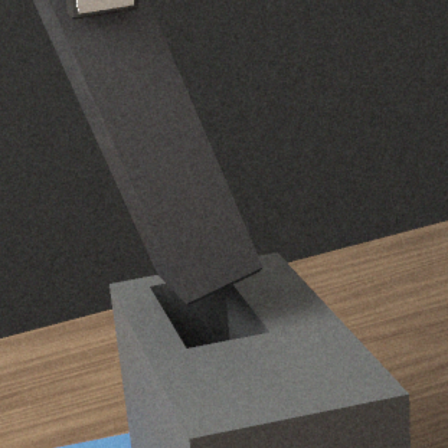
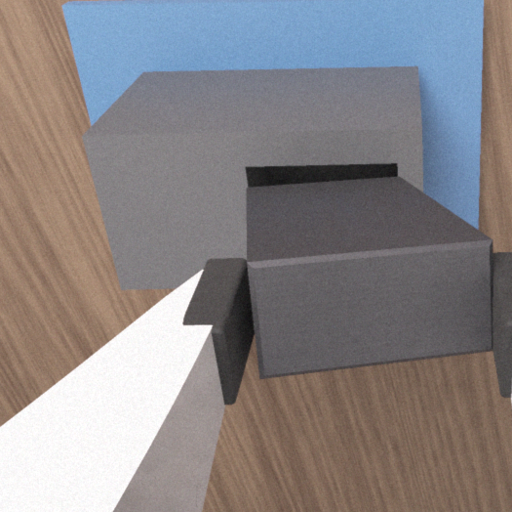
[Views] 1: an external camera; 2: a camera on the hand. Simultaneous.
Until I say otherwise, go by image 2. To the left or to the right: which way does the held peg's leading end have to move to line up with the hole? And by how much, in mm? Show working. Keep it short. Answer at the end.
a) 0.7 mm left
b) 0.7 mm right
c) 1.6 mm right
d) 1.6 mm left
Tip at (327, 218), hole at (324, 199)
Gap along the axis ≈ 8.3 mm
Pushed straight in, it lands at (329, 204)
Its miss has a component of 5.8 px to the right
Scale that way ≈ 3.69 px/mm
Offset = 5.8 / 3.69 = 1.6 mm
Answer: d
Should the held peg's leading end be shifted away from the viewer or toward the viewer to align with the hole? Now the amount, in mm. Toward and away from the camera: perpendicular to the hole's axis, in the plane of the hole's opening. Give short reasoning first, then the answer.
Image 2: tip at (327, 218), hole at (324, 199)
Image 1: tip at (208, 274), hole at (206, 308)
Let g be the gap along the axis, d the offset away from image 2's camera, and s the offset to the right in image 2
s ≈ 1.6 mm
In image 2 it looks 4.7 mm out along the axis: 0.43 g + 0.9 d - 0.01 s = 4.7
In image 1 it looks 8.2 mm out along the axis: 0.91 g - 0.01 d + 0.41 s = 8.2
Solving: g = 8.3 mm, d = 1.3 mm
Answer: Toward, 1.3 mm
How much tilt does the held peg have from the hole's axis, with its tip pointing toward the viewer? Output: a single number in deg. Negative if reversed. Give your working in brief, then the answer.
Tip at (327, 218)
50 mm back along its center line: (350, 261)
If it were straight, that would be at (308, 324)
The difference has a component of 62.4 px toward the viewer
At about 4.07 px/mm, that's 62.4 / 4.07 = 15.3 mm
Its tail end leans asin(15.3 / 50) = 18° that way, so its tip points away from the viewer
Answer: -18
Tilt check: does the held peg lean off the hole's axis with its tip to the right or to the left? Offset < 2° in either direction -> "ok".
Left
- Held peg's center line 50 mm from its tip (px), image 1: (125, 86)
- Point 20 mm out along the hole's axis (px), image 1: (198, 232)
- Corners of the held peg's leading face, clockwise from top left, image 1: (162, 276), (224, 247), (260, 271), (190, 305)
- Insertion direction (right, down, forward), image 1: [0.13, 0.90, 0.42]
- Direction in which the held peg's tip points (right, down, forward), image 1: [0.42, 0.87, 0.25]
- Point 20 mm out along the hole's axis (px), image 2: (318, 233)
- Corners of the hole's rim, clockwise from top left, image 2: (245, 166), (397, 163), (399, 230), (254, 234)
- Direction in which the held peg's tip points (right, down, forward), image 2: [-0.22, -0.26, 0.94]
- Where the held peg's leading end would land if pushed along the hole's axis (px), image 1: (211, 305)
